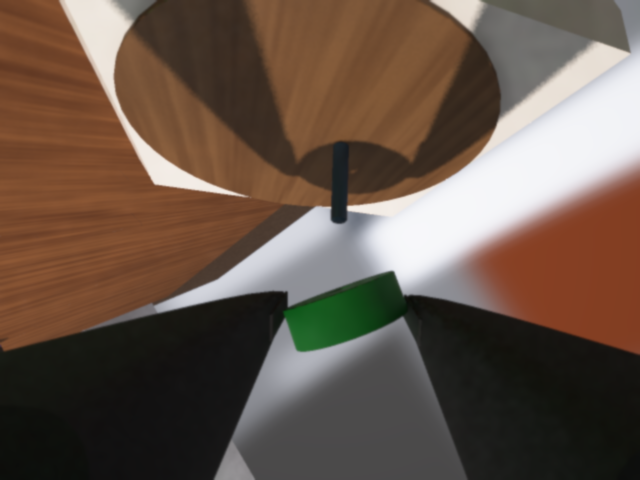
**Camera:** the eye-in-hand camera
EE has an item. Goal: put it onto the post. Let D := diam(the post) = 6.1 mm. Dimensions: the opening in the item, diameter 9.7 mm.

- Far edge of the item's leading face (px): (335, 288)
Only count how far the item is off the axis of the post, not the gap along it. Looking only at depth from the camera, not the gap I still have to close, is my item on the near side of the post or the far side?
It's on the far side.
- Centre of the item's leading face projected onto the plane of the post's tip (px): (340, 231)
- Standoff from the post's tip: 22.7 mm
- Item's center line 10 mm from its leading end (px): (347, 315)
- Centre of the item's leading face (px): (338, 289)
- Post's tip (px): (338, 221)
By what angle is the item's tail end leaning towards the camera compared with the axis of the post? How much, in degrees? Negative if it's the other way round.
-10
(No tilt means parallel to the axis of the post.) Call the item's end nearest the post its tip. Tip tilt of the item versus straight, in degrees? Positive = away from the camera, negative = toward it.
-10°
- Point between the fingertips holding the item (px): (345, 303)
